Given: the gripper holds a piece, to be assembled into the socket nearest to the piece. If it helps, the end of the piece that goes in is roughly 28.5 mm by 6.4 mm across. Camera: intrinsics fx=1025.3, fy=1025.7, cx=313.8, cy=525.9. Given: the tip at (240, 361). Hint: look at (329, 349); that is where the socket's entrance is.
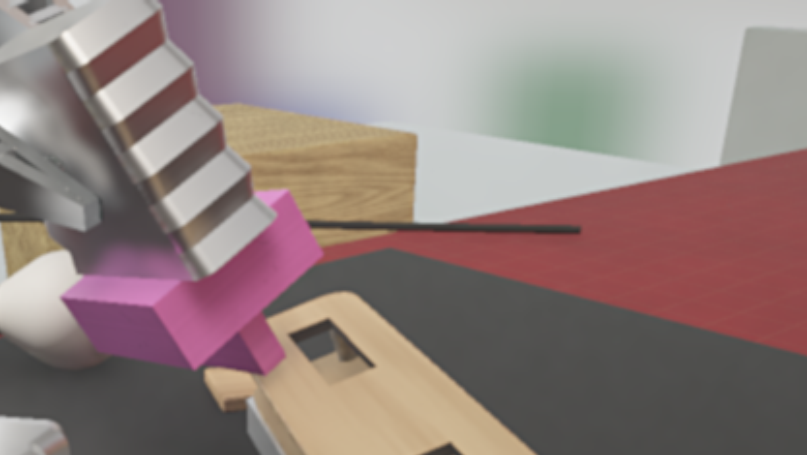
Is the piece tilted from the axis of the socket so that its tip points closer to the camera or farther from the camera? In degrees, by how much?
Farther, 1°
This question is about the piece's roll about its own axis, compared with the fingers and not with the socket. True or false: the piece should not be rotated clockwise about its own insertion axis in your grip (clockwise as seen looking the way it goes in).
True
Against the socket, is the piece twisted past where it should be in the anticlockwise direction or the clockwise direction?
anticlockwise
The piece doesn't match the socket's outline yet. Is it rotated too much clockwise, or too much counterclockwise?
It's rotated too much counterclockwise.
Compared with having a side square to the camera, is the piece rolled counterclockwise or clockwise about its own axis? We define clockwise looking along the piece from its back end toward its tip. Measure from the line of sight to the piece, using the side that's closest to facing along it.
Counterclockwise
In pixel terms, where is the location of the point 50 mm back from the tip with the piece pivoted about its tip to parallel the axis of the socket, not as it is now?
(151, 121)
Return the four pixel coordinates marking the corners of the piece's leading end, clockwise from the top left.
(197, 364), (216, 347), (286, 357), (265, 376)
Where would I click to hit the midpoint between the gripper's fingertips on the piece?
(146, 182)
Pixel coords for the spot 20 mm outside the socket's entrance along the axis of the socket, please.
(300, 258)
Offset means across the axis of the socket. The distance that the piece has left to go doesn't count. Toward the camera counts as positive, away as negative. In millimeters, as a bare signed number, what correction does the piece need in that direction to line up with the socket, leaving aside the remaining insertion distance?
5.2
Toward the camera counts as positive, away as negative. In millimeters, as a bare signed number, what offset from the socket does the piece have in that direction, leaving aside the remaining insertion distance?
-5.2
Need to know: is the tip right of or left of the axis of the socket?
Left
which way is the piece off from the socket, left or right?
left
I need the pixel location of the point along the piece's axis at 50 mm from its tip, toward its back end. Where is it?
(103, 145)
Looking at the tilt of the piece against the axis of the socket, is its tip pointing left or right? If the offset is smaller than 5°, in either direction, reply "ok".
Right
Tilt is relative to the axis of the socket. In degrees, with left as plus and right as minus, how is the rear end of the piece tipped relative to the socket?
+11°
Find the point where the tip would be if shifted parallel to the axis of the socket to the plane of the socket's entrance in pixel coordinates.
(242, 368)
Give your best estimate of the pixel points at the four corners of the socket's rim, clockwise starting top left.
(286, 334), (328, 317), (377, 366), (329, 386)
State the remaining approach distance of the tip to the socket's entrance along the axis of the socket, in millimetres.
1.8 mm
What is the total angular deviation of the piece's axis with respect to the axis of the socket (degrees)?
11°
